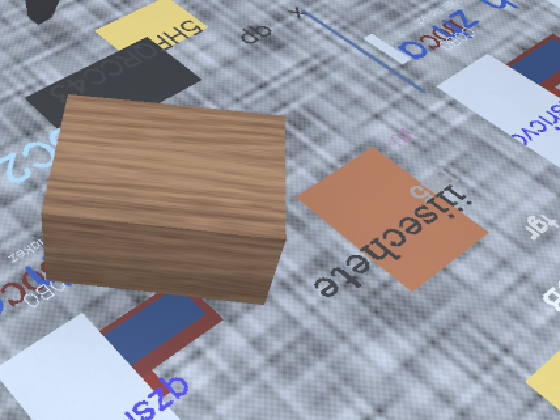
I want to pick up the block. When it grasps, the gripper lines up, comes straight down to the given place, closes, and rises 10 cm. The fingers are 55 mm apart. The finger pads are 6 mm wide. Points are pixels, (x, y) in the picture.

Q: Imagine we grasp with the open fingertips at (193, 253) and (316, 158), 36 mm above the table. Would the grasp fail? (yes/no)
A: yes
